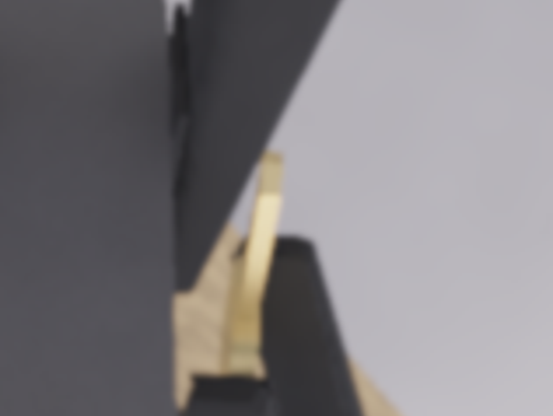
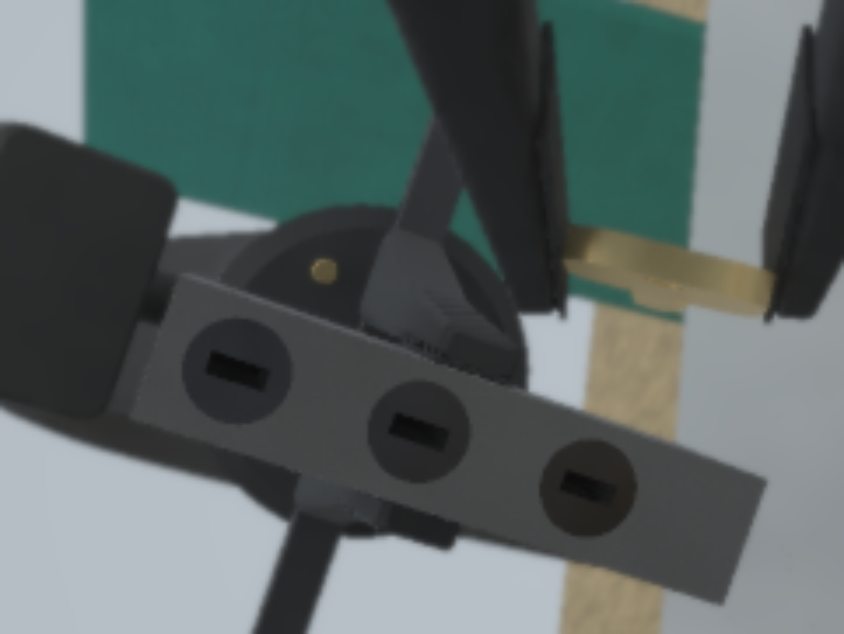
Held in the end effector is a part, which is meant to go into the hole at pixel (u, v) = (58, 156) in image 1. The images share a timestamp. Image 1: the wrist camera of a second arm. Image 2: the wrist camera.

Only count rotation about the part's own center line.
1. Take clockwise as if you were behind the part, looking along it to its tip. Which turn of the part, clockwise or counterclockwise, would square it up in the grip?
Counterclockwise

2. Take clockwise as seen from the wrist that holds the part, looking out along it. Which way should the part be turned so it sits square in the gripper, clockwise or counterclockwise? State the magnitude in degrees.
Counterclockwise, 13°

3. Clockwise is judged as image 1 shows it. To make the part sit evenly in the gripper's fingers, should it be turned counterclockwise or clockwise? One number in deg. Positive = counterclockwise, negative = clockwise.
-13
